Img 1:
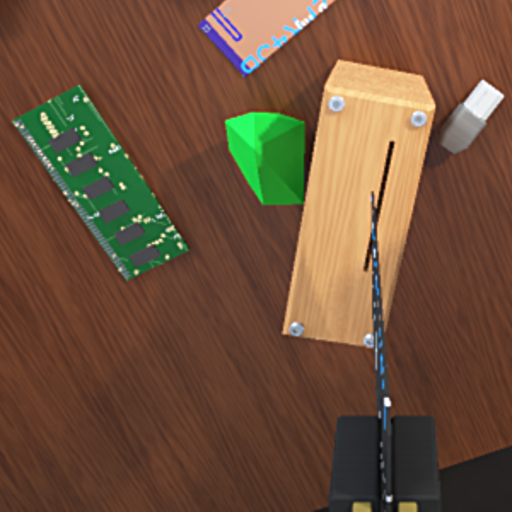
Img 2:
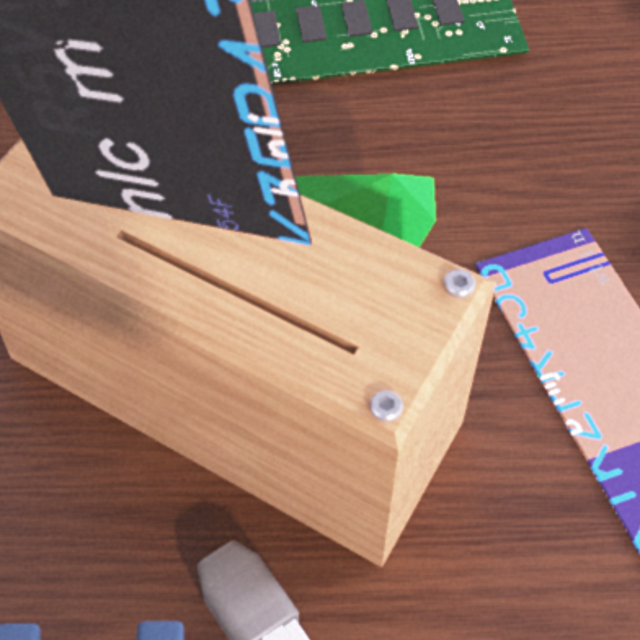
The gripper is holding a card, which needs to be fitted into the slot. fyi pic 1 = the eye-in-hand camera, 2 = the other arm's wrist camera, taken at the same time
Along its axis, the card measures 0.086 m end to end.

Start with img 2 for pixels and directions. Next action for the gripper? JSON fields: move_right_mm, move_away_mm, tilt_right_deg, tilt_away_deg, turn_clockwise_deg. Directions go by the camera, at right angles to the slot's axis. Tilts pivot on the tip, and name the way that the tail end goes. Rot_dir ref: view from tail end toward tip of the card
{"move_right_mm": 8.8, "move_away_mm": -6.9, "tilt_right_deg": 8, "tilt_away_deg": -1, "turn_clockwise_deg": 11}
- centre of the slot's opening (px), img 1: (378, 208)
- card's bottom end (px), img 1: (373, 256)
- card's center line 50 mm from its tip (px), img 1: (380, 376)
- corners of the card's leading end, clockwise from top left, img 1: (371, 194), (373, 194), (374, 312), (372, 312)
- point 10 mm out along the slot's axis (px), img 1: (378, 220)
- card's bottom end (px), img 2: (176, 218)
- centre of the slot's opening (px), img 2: (232, 289)
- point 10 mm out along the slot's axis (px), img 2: (229, 261)
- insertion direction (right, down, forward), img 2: [0.07, 0.58, 0.81]
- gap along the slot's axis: 16 mm
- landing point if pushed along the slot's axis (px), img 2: (184, 267)
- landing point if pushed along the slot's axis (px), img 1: (373, 234)

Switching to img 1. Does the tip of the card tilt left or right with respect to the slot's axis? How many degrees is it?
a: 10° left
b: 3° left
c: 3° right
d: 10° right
b

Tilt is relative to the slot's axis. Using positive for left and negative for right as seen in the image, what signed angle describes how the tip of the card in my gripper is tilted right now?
3°
